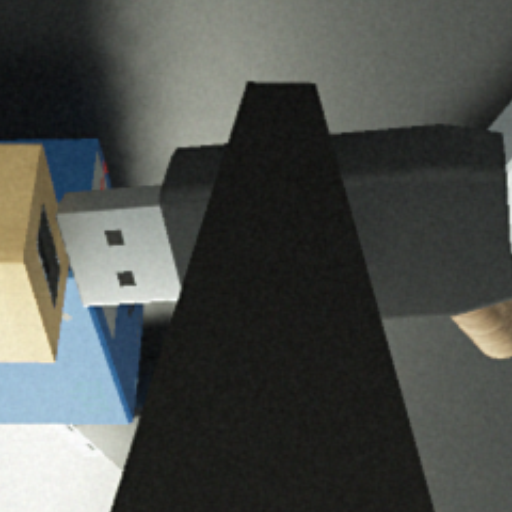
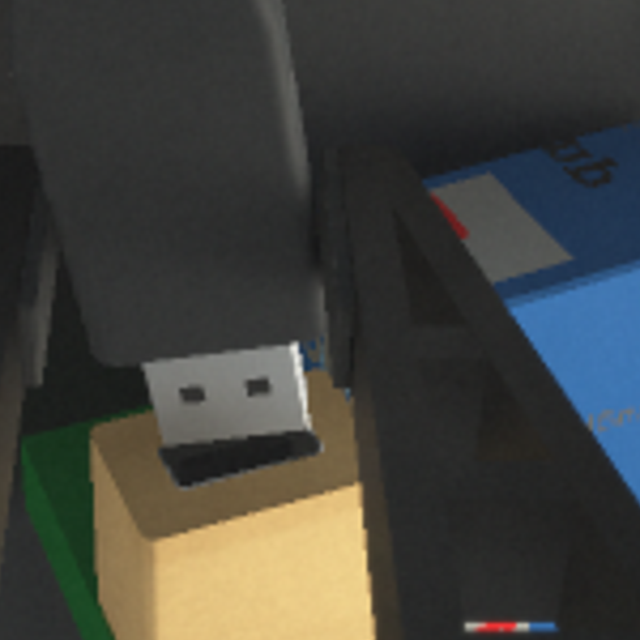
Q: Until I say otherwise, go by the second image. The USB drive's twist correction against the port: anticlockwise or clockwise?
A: The twist correction is anticlockwise.

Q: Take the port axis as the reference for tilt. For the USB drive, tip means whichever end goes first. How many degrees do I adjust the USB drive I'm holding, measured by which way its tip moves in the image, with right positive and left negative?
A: -10°

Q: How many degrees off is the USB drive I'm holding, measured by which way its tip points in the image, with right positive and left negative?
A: 10°

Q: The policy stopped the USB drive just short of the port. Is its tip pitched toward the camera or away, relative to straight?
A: Its tip is pitched away from the camera.

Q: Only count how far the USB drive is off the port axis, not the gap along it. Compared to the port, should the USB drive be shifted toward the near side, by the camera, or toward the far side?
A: Toward the near side, 0.9 mm.

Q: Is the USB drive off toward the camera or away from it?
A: away

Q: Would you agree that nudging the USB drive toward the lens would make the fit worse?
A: No
